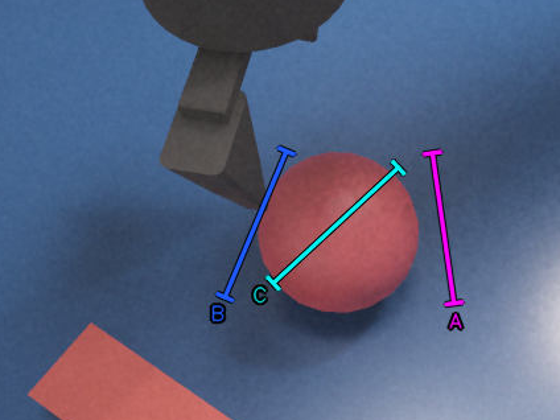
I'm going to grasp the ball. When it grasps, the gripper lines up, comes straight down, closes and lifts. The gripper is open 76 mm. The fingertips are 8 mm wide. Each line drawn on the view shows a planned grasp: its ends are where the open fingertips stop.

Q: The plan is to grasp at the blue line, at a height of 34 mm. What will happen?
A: A finger catches its edge, and pushes it aside.
